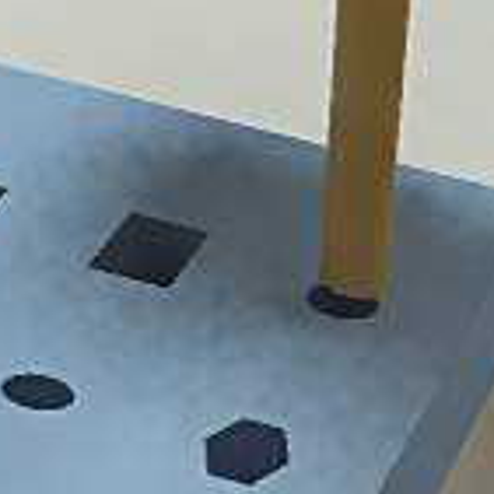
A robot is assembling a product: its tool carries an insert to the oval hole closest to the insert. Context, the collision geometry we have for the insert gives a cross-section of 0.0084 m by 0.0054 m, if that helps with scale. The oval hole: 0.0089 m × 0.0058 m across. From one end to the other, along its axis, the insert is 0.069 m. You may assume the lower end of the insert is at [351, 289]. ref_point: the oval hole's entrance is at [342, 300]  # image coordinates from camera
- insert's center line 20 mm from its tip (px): [364, 121]
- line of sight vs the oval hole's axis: 47°
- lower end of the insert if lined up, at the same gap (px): [341, 288]
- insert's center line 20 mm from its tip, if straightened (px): [338, 150]
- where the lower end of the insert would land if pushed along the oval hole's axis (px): [353, 301]
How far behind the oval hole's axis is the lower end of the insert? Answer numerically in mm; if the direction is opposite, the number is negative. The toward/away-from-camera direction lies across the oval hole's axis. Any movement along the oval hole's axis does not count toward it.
0
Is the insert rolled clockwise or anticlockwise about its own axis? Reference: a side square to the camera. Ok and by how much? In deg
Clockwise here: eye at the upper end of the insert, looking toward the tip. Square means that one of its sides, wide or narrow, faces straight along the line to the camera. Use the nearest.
33° clockwise
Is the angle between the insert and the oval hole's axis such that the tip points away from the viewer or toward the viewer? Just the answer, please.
toward
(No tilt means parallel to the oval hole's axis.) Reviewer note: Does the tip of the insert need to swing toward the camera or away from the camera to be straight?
The tip needs to swing 18° away from the camera.
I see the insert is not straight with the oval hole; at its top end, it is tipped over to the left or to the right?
It is tipped to the right.
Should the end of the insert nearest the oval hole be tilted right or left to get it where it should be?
right
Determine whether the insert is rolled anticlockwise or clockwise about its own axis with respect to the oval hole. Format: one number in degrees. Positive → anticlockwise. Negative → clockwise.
-11
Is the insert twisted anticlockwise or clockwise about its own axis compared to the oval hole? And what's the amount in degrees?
11° clockwise
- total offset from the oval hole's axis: 1 mm
